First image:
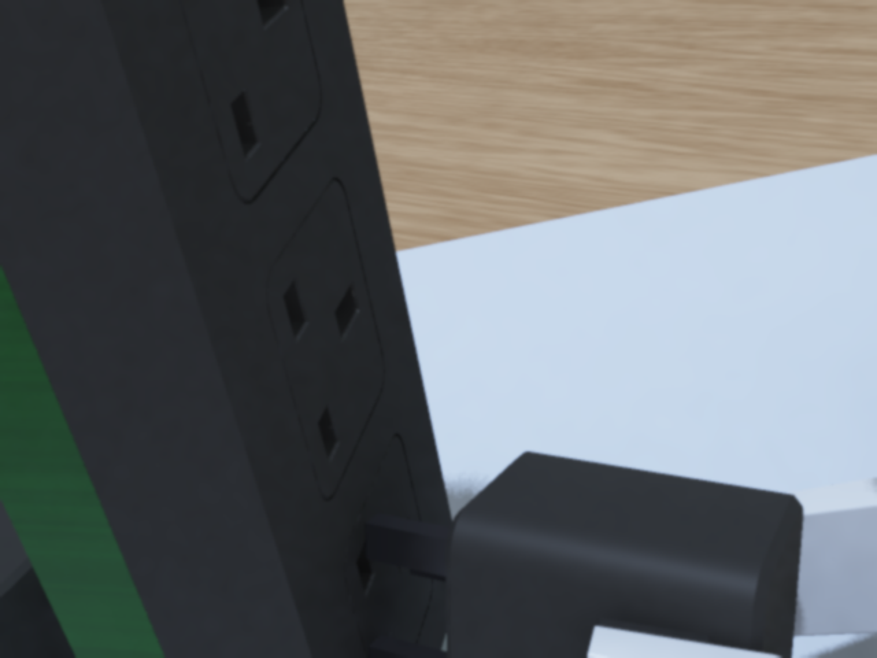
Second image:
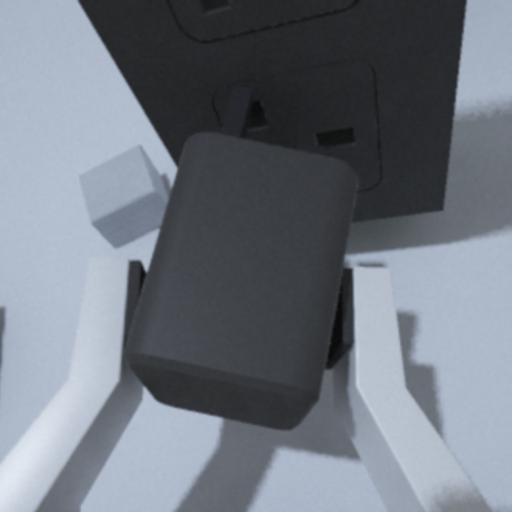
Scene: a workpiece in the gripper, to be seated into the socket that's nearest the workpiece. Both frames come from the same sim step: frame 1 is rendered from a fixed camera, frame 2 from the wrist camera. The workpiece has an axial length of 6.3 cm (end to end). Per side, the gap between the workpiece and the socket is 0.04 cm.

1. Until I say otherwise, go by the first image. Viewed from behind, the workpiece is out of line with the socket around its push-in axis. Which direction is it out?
Clockwise

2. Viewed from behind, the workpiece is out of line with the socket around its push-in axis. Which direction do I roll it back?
Counterclockwise

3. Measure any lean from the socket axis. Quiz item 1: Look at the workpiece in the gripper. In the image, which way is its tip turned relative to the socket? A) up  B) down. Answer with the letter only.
A

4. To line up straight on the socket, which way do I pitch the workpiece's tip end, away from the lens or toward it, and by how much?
Toward the lens, 7°

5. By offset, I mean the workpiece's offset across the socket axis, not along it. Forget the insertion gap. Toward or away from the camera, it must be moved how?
Away from the camera

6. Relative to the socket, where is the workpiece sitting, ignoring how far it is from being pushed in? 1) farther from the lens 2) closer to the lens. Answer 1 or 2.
2

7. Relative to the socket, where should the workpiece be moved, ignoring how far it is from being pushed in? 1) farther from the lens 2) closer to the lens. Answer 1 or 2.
1
